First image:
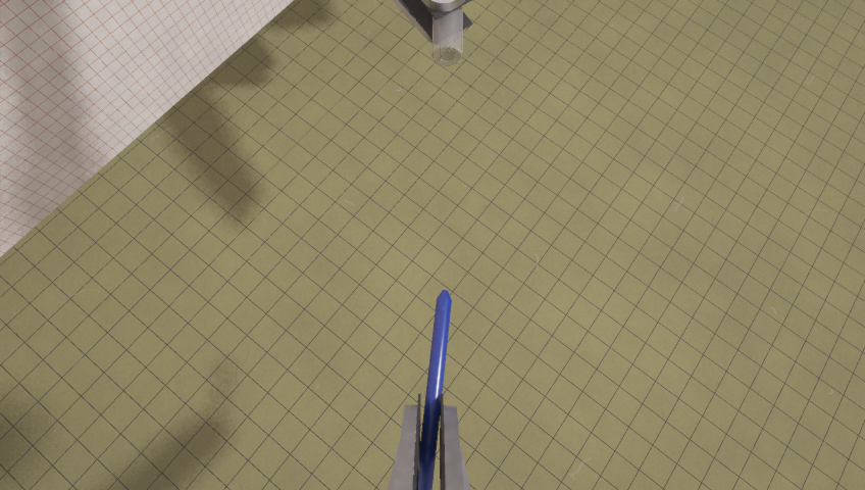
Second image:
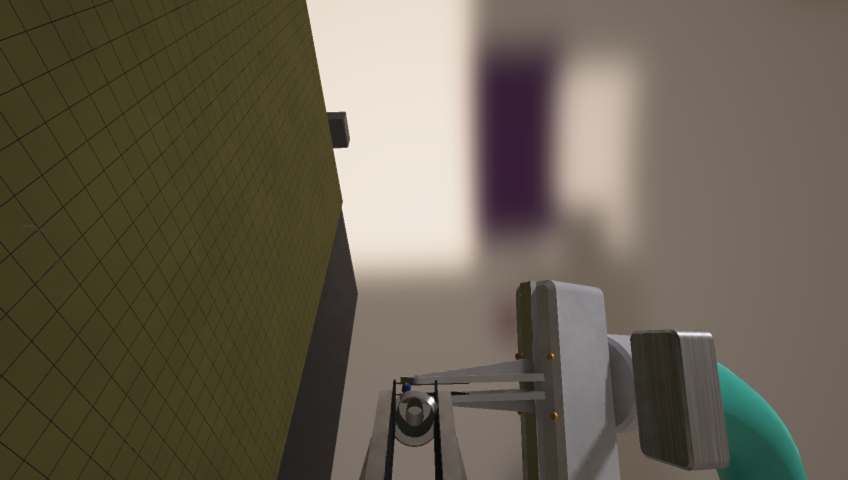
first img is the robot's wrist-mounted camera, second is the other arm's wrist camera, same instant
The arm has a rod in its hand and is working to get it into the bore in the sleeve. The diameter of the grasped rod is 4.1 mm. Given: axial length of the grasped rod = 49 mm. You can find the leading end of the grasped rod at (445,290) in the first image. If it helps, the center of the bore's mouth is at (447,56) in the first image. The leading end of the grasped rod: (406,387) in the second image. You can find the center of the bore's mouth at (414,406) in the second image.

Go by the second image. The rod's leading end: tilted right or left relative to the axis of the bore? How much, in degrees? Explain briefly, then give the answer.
Leading end at (406,387)
30 mm back along its center line: (405,389)
If it were straight, that would be at (407,383)
The difference has a component of 2.0 px left
At about 1.99 px/mm, that's 2.0 / 1.99 = 1.0 mm
Its rear end leans asin(1.0 / 30) = 2° that way, so its leading end points right
Answer: right, 2 degrees
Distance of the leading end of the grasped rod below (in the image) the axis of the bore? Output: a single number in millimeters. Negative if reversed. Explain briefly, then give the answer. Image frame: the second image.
Leading end at (406,387), bore at (414,406)
Gap along the axis ≈ 69.2 mm
Pushed straight in, it lands at (401,405)
Its miss has a component of 1.0 px toward the top of the picture
Scale that way ≈ 3.73 px/mm
Offset = 1.0 / 3.73 = 0.3 mm
Answer: -0.3
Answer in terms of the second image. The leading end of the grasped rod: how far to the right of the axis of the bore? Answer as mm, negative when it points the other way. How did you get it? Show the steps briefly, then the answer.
Leading end at (406,387), bore at (414,406)
Gap along the axis ≈ 69.2 mm
Pushed straight in, it lands at (401,405)
Its miss has a component of 13.7 px left
Scale that way ≈ 3.51 px/mm
Offset = 13.7 / 3.51 = 3.9 mm
Answer: -3.9
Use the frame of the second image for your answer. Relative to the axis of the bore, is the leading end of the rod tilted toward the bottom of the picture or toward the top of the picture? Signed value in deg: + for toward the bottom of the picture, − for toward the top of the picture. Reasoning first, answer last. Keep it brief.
Leading end at (406,387)
30 mm back along its center line: (405,389)
If it were straight, that would be at (407,383)
The difference has a component of 5.9 px toward the bottom of the picture
At about 2.09 px/mm, that's 5.9 / 2.09 = 2.8 mm
Its rear end leans asin(2.8 / 30) = 5° that way, so its leading end points toward the top of the picture
Answer: -5
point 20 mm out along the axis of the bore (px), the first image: (446,116)
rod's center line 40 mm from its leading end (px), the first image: (427,451)
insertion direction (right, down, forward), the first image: [0.02, -0.97, 0.26]
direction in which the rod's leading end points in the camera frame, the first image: [0.11, -0.97, 0.22]
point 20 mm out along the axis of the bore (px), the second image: (415,399)
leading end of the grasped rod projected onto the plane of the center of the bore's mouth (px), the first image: (447,65)
